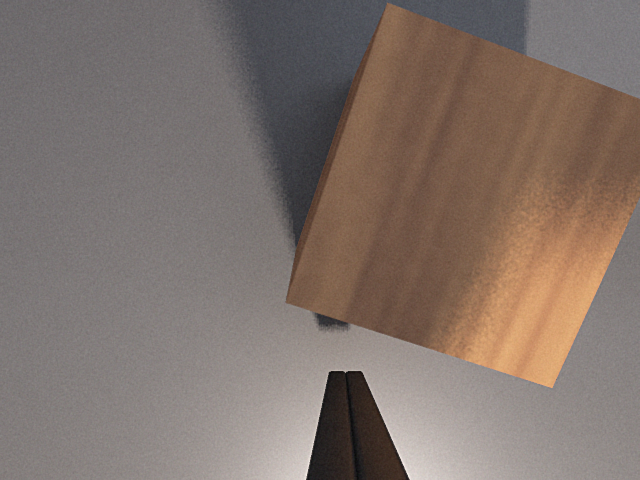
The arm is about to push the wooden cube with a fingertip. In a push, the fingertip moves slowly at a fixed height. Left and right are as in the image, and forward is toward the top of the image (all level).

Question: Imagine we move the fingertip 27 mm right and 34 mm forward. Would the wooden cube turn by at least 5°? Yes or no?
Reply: Yes

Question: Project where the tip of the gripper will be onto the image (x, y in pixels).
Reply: [440, 269]

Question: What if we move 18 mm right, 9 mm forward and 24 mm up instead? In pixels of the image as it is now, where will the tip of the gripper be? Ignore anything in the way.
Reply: [430, 398]

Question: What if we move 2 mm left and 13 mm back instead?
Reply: [337, 423]

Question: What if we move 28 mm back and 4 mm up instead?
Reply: [344, 478]

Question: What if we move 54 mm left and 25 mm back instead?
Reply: [166, 463]

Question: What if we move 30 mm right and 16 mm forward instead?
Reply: [448, 330]
